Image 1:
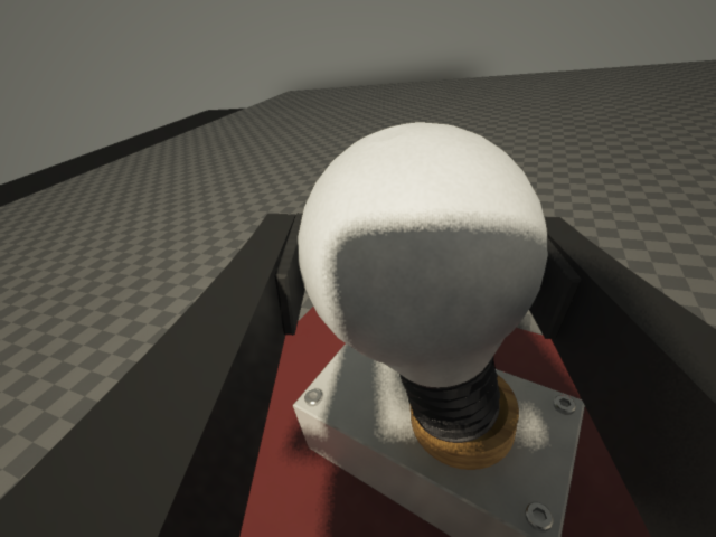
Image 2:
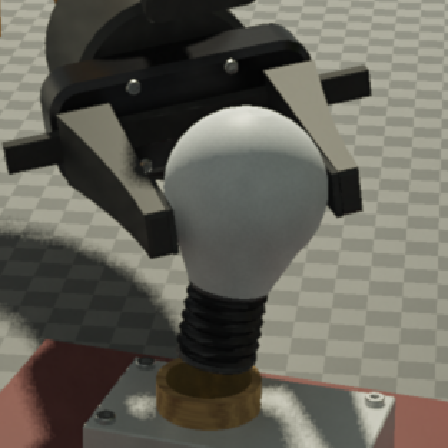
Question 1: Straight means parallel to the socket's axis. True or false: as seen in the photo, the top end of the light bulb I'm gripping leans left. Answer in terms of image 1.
True

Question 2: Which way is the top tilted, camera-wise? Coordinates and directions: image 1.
Toward the camera.

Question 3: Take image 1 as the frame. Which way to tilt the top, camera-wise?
Away from the camera.

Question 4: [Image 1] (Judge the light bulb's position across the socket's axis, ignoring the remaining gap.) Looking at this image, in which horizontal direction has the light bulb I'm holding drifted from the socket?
To the left.

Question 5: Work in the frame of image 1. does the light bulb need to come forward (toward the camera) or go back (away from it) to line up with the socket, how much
back, 4.5 mm

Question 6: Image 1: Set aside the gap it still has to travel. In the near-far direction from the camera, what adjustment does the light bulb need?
Move it farther from the camera.

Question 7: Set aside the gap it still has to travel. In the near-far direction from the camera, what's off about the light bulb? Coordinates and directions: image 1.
It's too near the camera.
